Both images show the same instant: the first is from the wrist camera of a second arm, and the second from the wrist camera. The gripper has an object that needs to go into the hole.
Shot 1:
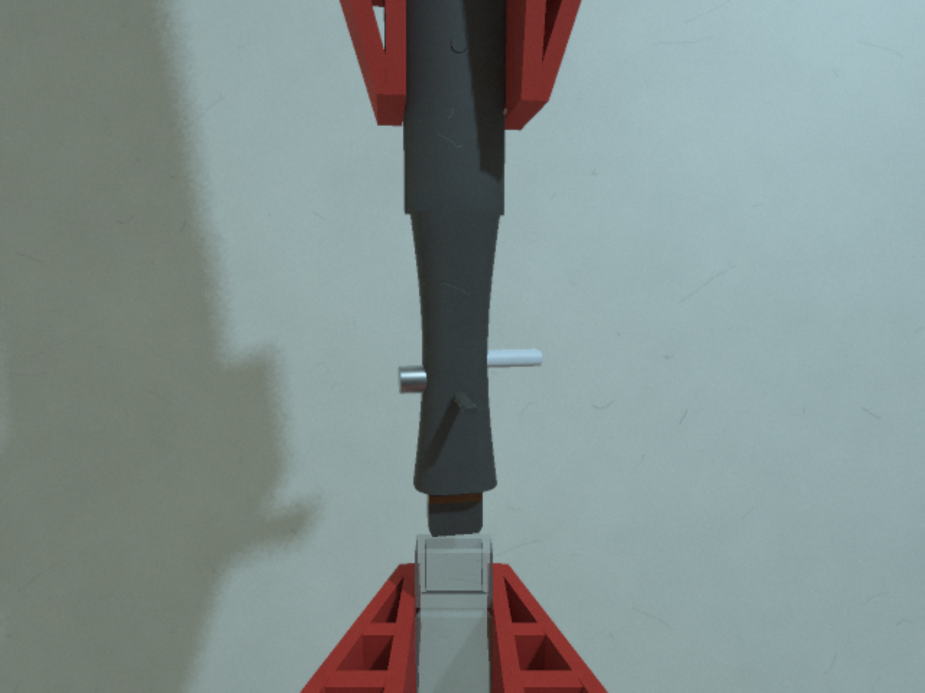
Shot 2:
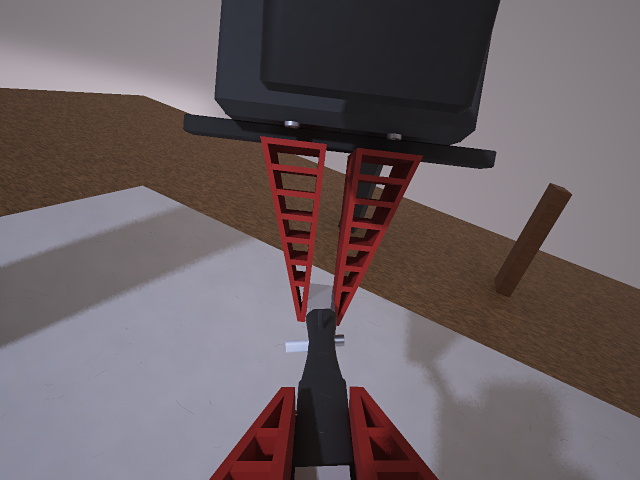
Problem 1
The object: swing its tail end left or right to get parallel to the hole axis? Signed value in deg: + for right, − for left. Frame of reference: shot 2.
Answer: 0.0

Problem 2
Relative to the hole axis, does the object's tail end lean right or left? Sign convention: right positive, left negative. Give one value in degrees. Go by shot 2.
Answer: 0.0
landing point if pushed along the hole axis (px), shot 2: x=321, y=306
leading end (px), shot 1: x=454, y=532
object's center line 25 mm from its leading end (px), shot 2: x=321, y=351
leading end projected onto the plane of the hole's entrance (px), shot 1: x=454, y=557
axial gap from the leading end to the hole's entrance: 3.3 mm
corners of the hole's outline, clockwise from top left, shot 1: x=425, y=538, x=481, y=538, x=482, y=548, x=424, y=548
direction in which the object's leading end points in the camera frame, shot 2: [0.01, -0.27, 0.96]
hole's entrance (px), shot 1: x=453, y=543
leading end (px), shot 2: x=321, y=310
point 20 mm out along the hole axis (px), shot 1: x=453, y=394
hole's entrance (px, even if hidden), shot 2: x=320, y=315
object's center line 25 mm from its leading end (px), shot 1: x=454, y=332
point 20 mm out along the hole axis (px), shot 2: x=320, y=346

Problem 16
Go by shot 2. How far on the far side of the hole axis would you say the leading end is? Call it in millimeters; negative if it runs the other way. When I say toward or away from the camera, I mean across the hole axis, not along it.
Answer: -3.6
